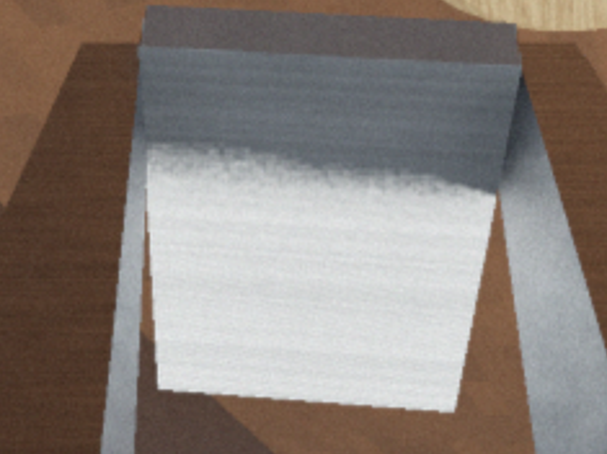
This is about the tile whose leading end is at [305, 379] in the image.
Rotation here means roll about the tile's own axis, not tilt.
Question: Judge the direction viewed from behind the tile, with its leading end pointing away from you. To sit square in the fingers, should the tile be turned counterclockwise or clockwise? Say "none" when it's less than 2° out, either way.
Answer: Counterclockwise
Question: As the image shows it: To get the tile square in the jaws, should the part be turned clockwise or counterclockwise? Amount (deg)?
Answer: 4° counterclockwise
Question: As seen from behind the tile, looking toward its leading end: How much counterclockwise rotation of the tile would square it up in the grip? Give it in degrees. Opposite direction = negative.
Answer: 4
